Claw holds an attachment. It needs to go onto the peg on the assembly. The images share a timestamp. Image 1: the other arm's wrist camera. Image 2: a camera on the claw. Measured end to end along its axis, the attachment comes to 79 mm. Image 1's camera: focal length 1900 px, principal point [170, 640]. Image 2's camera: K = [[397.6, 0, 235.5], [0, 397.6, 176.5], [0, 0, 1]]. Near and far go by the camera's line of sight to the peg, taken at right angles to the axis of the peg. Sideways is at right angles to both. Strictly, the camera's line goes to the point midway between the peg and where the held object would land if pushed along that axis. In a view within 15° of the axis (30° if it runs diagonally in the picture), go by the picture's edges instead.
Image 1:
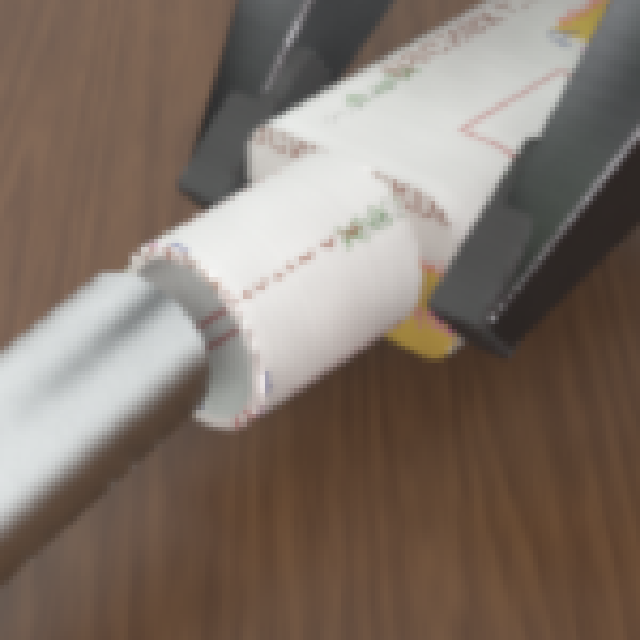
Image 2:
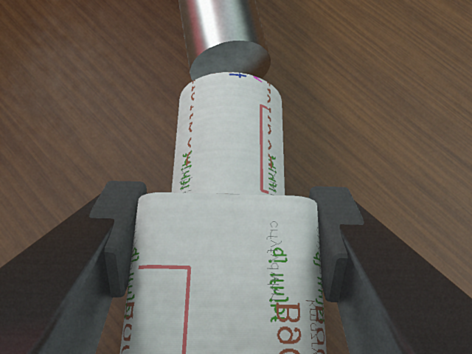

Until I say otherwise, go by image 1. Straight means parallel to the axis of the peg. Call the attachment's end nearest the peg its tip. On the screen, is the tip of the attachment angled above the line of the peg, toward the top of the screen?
Yes

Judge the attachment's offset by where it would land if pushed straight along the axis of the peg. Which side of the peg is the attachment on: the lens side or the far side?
the far side

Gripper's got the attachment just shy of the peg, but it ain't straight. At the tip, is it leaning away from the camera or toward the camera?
Away

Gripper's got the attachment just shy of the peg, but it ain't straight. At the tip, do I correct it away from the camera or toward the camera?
Toward

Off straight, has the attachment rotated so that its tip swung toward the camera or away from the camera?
Away from the camera

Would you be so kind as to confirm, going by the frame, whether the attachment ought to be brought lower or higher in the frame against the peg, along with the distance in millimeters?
Higher, 2.7 mm
